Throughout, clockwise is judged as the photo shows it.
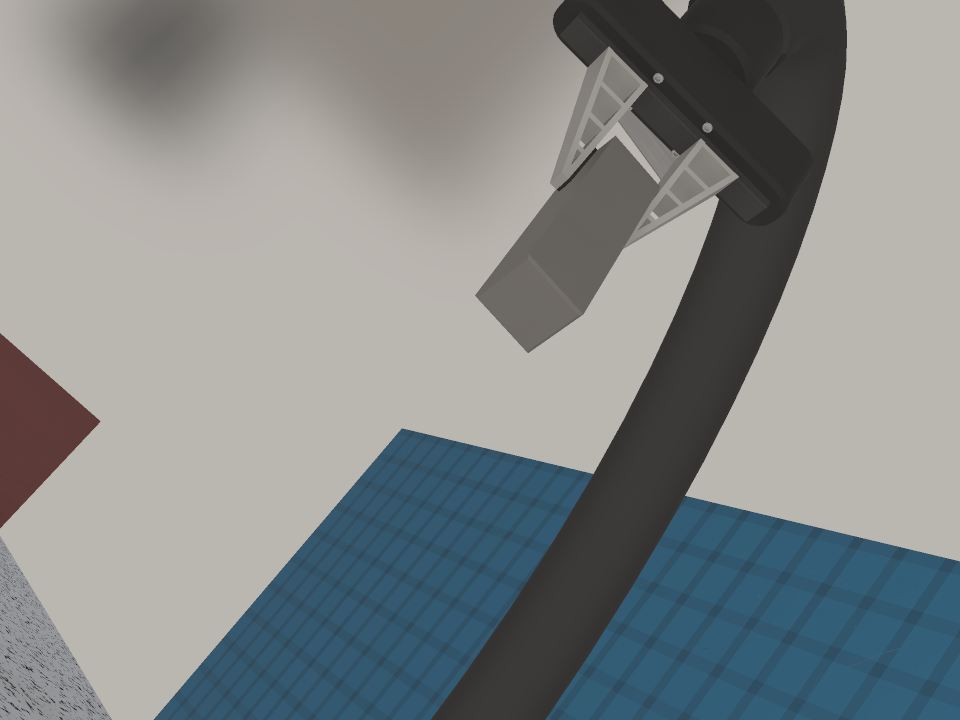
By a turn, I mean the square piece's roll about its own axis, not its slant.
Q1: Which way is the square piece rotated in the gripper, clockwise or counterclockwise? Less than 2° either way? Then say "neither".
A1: clockwise

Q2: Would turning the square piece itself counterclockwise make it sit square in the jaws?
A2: yes
